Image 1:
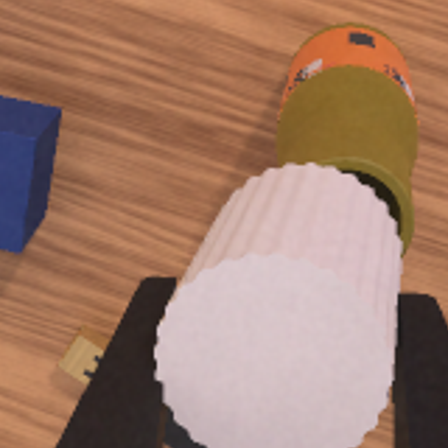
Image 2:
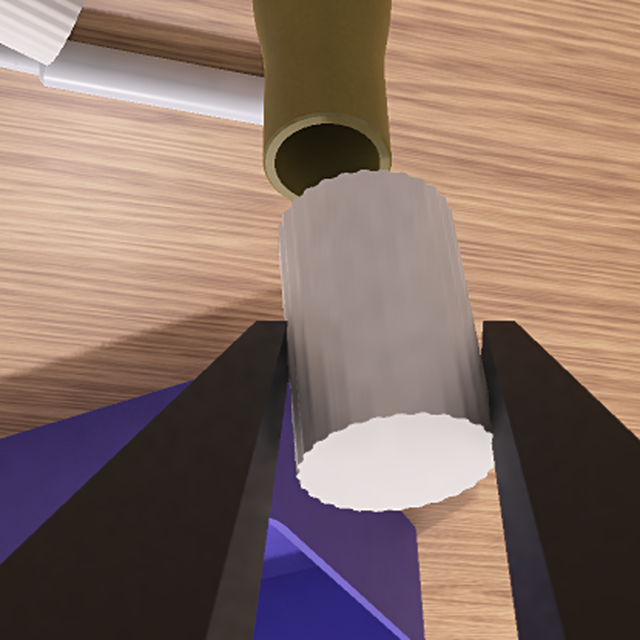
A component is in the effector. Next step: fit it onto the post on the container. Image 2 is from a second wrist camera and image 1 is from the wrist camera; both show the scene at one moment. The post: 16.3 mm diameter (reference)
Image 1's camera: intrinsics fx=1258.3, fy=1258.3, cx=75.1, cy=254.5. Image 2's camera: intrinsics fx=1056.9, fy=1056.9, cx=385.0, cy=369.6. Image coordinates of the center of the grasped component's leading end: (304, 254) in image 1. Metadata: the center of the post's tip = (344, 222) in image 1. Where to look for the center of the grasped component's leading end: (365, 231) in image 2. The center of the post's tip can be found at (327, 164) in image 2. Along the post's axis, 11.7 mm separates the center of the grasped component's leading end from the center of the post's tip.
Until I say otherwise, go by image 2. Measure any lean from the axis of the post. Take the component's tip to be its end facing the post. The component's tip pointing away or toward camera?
toward

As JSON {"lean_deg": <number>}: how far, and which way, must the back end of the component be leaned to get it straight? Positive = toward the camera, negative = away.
{"lean_deg": 3}

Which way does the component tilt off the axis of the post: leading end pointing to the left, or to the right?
left
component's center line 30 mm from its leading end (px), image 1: (272, 358)
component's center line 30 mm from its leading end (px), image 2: (396, 450)
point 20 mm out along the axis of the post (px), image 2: (331, 285)
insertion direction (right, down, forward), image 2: [-0.05, -0.81, 0.59]
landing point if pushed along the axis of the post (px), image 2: (361, 164)
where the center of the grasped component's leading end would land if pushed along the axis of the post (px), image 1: (308, 218)

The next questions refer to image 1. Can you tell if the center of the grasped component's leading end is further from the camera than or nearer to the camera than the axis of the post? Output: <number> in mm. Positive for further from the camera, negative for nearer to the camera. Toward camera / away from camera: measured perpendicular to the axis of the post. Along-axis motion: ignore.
0

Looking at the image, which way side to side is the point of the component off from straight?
Right

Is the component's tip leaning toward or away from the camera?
It's leaning away from the camera.
